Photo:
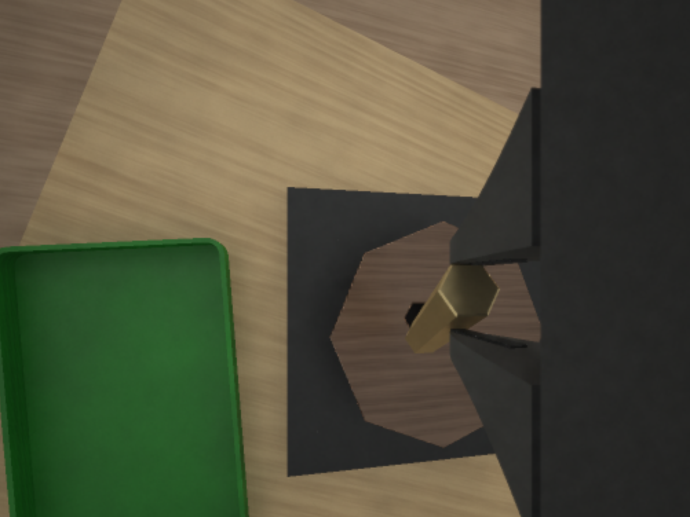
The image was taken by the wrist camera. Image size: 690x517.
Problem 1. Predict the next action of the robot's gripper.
Tilt the gripped insert's back end 13° down in the image and 17° away from the camera, pivoting on its leading end. Move the gripped insert 9.3 mm up in the image and 8.7 mm away from the camera. Then guide it straight in.
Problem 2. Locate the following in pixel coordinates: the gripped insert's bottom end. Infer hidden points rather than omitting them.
(422, 337)
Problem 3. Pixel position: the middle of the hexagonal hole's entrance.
(421, 317)
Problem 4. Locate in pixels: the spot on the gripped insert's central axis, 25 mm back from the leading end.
(431, 328)
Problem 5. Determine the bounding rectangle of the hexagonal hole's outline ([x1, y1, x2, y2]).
[406, 303, 435, 332]
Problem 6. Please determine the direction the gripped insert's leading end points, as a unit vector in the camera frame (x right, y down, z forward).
[-0.02, 0.30, 0.96]
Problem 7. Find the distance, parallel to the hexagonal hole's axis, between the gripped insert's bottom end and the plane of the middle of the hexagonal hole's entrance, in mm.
31.1 mm
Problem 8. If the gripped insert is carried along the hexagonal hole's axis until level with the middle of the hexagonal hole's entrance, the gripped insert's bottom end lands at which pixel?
(401, 329)
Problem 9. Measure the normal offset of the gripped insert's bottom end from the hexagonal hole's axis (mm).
12.7
